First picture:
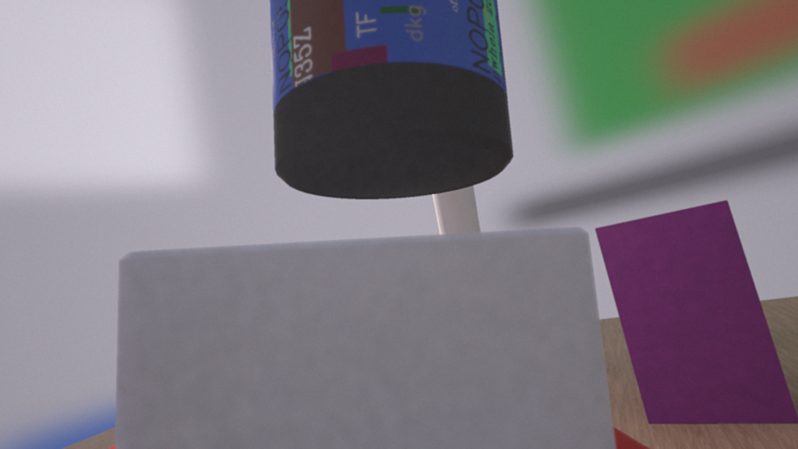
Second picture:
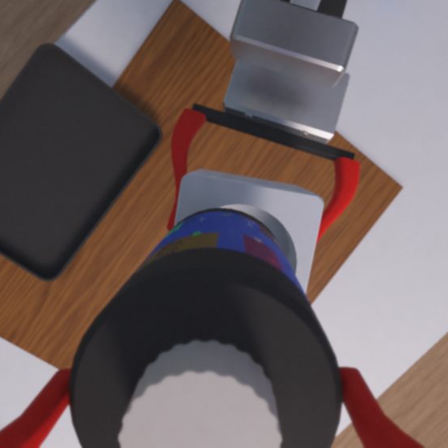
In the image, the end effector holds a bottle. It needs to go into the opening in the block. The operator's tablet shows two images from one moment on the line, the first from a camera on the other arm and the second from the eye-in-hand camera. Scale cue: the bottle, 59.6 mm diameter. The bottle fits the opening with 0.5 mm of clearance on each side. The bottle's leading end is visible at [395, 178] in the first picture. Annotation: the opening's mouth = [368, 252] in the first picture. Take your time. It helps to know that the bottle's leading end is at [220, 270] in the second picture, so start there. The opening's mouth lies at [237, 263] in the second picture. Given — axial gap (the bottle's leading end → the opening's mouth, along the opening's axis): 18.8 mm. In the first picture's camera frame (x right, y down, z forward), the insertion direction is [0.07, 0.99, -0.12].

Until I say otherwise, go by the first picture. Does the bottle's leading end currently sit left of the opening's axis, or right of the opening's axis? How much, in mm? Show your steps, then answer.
Leading end at [395, 178], opening at [368, 252]
Gap along the axis ≈ 18.8 mm
Pushed straight in, it lands at [400, 250]
Its miss has a component of 32.3 px right
Scale that way ≈ 3.97 px/mm
Offset = 32.3 / 3.97 = 8.1 mm
So: 8.1 mm right
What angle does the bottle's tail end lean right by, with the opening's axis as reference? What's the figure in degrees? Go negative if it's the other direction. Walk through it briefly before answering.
Leading end at [395, 178]
30 mm back along its center line: [388, 69]
If it were straight, that would be at [388, 69]
The difference has a component of 0.0 px left
At about 3.72 px/mm, that's 0.0 / 3.72 = 0.0 mm
Its tail end leans asin(0.0 / 30) = 0° that way
So: 0
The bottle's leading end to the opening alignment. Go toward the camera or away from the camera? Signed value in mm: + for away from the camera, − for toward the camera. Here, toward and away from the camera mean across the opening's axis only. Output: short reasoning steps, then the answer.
The first picture: leading end at [395, 178], opening at [368, 252]
The second picture: leading end at [220, 270], opening at [237, 263]
Let g be the gap along the axis, d the offset away from the first picture's camera, and s the offset to the right in the first picture
s ≈ 8.1 mm
In the first picture it looks 18.7 mm out along the axis: 1.0 g - 0.05 d = 18.7
In the second picture it looks 3.2 mm out along the axis: 0.26 g + 0.92 d - 0.29 s = 3.2
Solving: g = 18.7 mm, d = 0.7 mm
So: -0.7
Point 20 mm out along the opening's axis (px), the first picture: [363, 175]
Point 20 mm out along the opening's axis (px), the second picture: [238, 274]
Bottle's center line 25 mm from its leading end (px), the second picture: [218, 288]
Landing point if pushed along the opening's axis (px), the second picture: [221, 260]
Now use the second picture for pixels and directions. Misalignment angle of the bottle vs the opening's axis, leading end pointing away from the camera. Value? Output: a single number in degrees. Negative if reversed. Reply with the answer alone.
0
